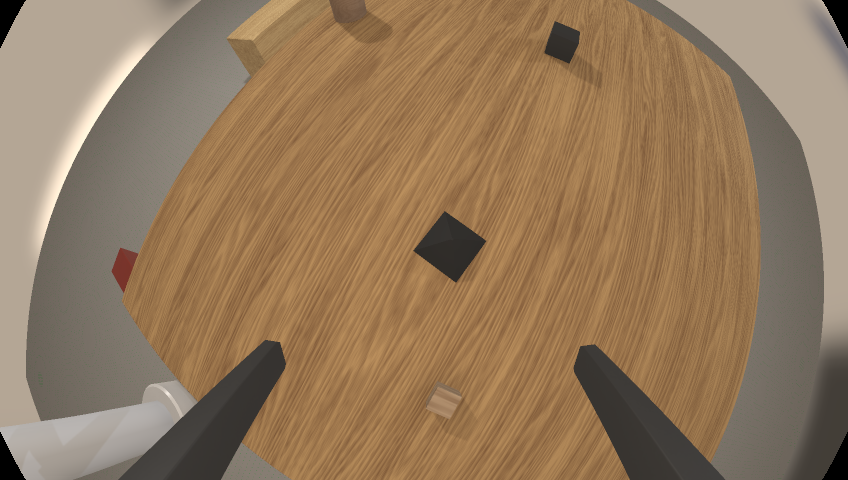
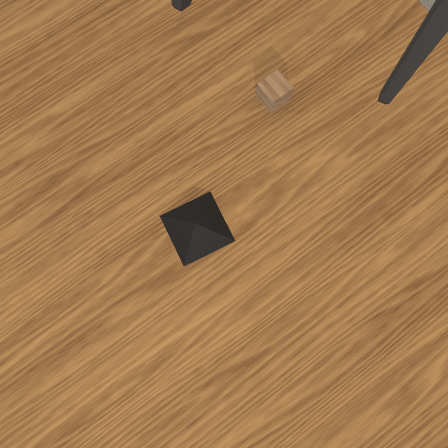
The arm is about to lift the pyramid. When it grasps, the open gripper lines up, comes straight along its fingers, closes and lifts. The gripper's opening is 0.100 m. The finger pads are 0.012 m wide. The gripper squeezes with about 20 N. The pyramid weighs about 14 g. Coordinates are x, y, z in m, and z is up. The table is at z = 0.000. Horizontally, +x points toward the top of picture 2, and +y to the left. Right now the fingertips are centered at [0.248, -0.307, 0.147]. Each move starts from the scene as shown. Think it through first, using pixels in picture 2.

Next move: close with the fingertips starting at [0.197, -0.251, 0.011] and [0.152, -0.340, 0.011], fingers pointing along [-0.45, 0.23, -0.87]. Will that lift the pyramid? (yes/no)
Open fingertips: [186, 215] and [304, 274]
Their height above the table: 0.011 m
Way in: a finger hits the pyramid at [184, 218].
Answer: no

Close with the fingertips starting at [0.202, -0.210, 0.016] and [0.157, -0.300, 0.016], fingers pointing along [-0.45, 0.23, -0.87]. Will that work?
Open fingertips: [133, 207] and [251, 266]
Their height above the table: 0.016 m
Way in: clear.
The fingers overlap it by 0.010 m from their tips.
They meet a corner or a slope.
That's too steep for friction to hold.
Answer: No

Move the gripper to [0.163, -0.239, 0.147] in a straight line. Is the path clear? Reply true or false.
Path of the gripper's tip: [280, 51] to [128, 229]
Height above the table: 0.147 m to 0.147 m
Nothing is in the way.
Answer: true
